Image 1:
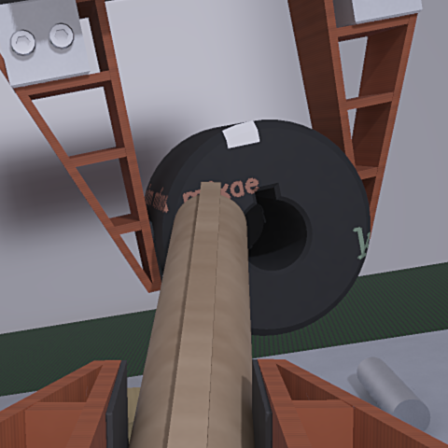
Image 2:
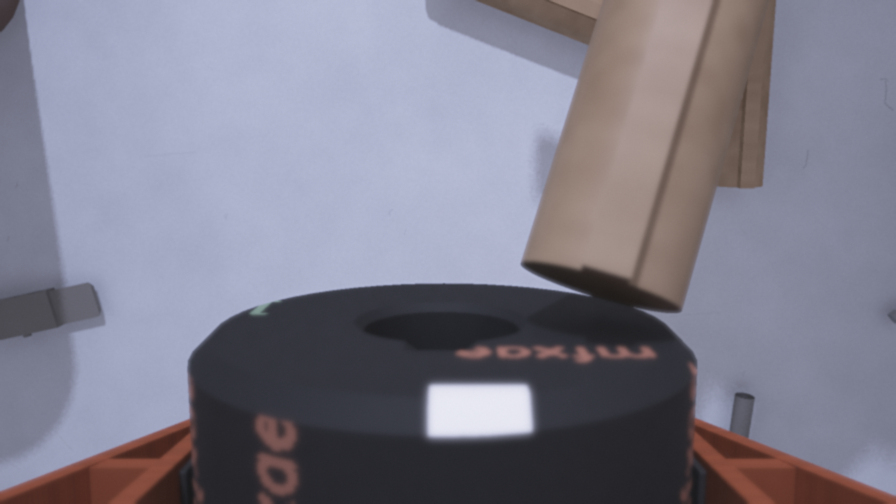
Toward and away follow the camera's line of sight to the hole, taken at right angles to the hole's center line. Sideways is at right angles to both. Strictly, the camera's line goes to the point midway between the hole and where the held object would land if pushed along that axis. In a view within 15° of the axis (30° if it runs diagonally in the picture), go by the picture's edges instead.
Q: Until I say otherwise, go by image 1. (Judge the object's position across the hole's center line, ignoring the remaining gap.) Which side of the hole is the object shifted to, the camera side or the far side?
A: The camera side, 15.3 mm.
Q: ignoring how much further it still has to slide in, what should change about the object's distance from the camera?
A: make it farther
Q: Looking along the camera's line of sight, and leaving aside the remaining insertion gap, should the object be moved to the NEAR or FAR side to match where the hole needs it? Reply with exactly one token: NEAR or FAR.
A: FAR
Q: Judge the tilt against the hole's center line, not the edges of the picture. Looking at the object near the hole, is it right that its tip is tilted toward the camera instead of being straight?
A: No
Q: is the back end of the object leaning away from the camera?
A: no
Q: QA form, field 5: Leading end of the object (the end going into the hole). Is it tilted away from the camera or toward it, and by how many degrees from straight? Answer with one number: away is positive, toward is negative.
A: 7°
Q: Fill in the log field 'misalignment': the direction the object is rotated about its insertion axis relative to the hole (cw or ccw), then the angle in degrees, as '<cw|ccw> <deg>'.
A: cw 11
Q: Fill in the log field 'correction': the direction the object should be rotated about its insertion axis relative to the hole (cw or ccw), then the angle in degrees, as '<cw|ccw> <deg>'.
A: ccw 11
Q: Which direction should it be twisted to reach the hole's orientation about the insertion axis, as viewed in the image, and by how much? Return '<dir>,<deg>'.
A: counterclockwise,11
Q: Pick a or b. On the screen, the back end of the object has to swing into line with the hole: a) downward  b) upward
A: b
